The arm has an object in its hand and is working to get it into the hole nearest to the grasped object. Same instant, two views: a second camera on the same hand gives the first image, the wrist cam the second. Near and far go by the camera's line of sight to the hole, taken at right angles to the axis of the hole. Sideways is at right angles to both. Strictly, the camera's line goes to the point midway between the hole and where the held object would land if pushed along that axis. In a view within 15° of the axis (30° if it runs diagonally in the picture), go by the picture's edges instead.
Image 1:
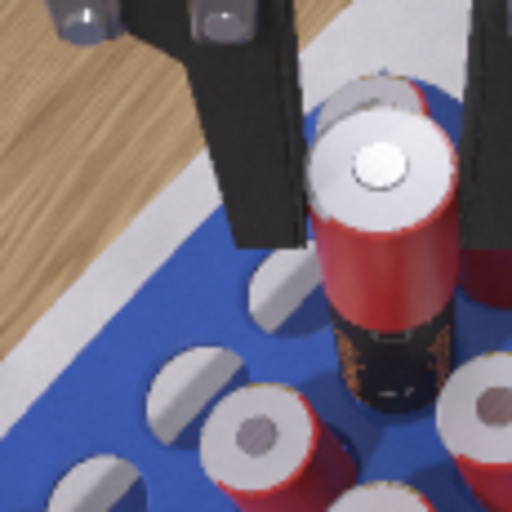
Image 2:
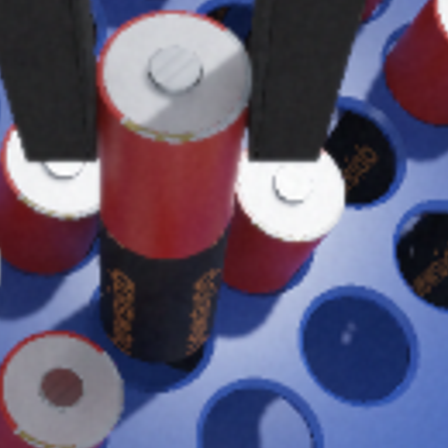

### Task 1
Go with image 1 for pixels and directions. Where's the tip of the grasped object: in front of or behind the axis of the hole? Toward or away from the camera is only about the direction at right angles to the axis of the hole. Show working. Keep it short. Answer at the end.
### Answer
Image 1: lower end at (397, 360), hole at (404, 365)
Image 2: lower end at (157, 311), hole at (151, 328)
Let g be the gap along the axis, d the offset away from image 1's camera, and s the offset to the right in image 1
s ≈ -0.5 mm
In image 1 it looks 1.3 mm out along the axis: 0.48 g + 0.87 d = 1.3
In image 2 it looks 3.2 mm out along the axis: 0.43 g - 0.49 d - 0.76 s = 3.2
Solving: g = 5.1 mm, d = -1.3 mm
So: In front
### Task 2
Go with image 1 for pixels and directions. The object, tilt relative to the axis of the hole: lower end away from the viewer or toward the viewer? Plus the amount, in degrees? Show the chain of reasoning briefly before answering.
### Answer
Lower end at (397, 360)
50 mm back along its center line: (386, 235)
If it were straight, that would be at (315, 218)
The difference has a component of 44.8 px toward the viewer
At about 5.52 px/mm, that's 44.8 / 5.52 = 8.1 mm
Its upper end leans asin(8.1 / 50) = 9° that way, so its lower end points away from the viewer
So: Away, 9 deg
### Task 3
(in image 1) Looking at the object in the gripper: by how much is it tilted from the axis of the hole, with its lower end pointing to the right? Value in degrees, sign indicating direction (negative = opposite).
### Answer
-9
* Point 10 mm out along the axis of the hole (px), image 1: (390, 341)
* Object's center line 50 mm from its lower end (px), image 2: (168, 157)
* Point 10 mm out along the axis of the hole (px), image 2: (164, 308)
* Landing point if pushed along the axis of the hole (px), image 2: (151, 321)
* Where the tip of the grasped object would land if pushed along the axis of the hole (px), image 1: (404, 371)
